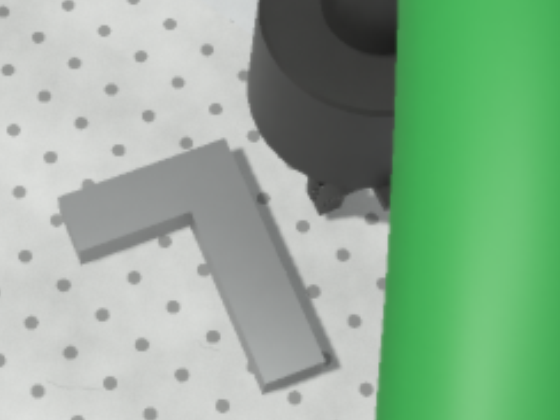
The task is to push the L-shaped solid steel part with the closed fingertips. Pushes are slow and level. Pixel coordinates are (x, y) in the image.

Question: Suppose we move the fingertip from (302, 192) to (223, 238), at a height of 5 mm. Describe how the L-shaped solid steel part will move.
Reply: It slides along with almost no turn.
